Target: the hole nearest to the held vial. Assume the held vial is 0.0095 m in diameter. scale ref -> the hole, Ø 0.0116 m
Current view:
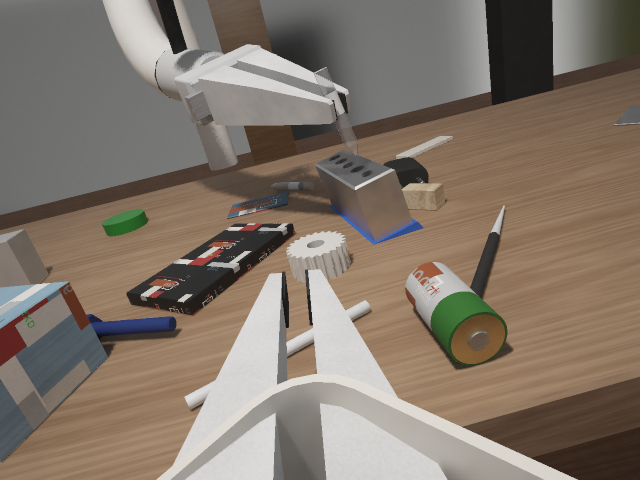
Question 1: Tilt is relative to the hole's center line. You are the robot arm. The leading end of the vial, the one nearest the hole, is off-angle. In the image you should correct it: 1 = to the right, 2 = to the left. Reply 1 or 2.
2
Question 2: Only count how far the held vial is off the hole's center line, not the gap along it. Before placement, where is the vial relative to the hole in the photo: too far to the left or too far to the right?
It's too far to the left.
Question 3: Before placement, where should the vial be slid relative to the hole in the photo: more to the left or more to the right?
It should be slid more to the right.
